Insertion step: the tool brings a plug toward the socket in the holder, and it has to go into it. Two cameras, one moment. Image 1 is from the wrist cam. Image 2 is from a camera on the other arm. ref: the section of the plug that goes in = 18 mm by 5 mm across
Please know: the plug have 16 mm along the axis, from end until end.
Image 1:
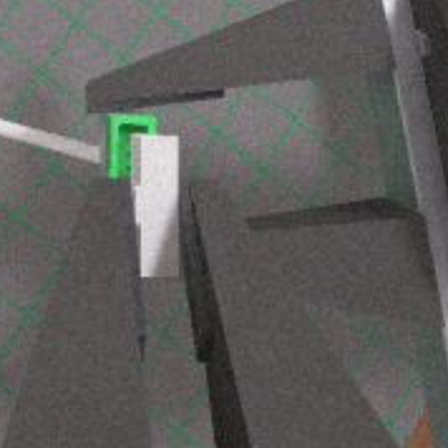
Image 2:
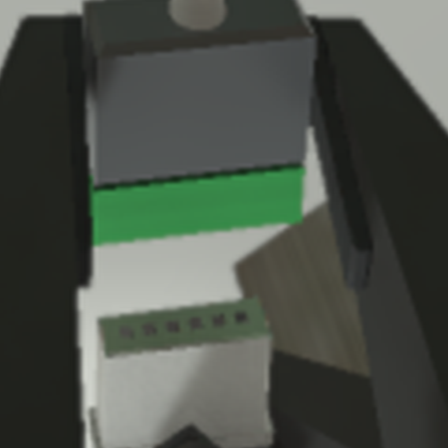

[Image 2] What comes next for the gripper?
It's lined up and straight, so slide it straight in.

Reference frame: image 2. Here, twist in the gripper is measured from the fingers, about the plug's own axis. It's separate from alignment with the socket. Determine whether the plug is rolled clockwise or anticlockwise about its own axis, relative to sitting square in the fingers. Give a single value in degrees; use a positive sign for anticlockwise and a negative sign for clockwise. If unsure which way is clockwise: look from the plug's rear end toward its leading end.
0
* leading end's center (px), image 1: [145, 191]
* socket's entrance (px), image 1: [133, 178]
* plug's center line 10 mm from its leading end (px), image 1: [154, 200]
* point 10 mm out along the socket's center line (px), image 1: [140, 185]
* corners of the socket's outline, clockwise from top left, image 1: [117, 123], [148, 124], [149, 234], [117, 234]
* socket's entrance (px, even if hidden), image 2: [188, 204]
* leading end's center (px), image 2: [184, 324]
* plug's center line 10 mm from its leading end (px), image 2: [180, 394]
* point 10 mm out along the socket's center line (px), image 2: [184, 279]
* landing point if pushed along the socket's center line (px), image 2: [190, 204]
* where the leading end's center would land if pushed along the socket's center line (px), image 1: [133, 179]
